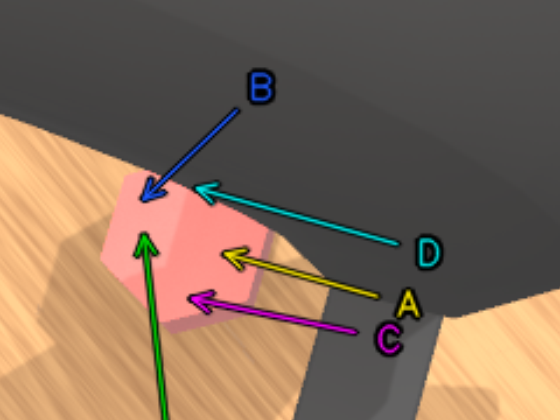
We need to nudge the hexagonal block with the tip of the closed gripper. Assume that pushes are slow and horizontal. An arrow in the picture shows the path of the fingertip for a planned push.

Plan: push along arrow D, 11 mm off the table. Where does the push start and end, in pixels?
From (397, 244) to (196, 188)

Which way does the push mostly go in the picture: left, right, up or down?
left

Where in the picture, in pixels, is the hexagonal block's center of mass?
(190, 246)

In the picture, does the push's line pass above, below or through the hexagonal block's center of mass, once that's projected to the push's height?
Above it

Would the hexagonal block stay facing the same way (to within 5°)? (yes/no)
no
